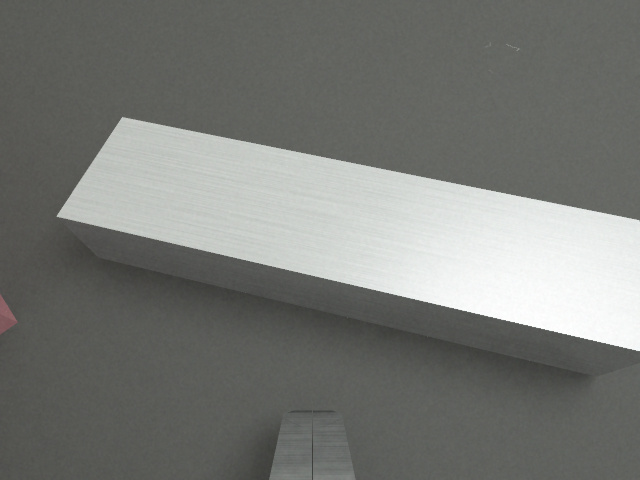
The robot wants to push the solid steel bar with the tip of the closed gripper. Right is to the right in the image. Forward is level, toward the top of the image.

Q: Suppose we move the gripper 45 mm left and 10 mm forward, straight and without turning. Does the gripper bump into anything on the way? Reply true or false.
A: false

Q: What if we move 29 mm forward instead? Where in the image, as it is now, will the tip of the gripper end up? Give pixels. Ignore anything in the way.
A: (313, 308)
